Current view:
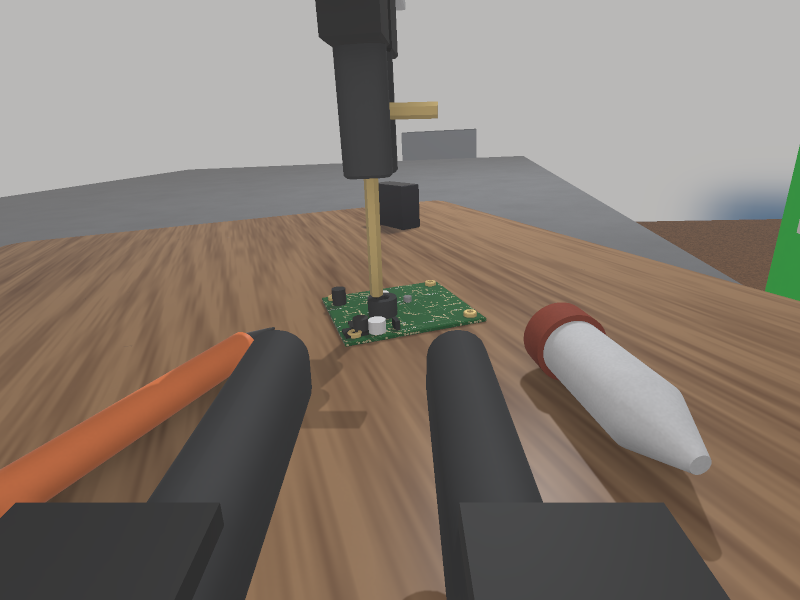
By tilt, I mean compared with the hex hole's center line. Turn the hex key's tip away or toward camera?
toward
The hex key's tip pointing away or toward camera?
away
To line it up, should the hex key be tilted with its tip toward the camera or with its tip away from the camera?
Tilt it 4° with its tip toward the camera.
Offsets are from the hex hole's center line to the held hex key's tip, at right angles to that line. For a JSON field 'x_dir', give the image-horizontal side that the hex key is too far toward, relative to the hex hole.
left
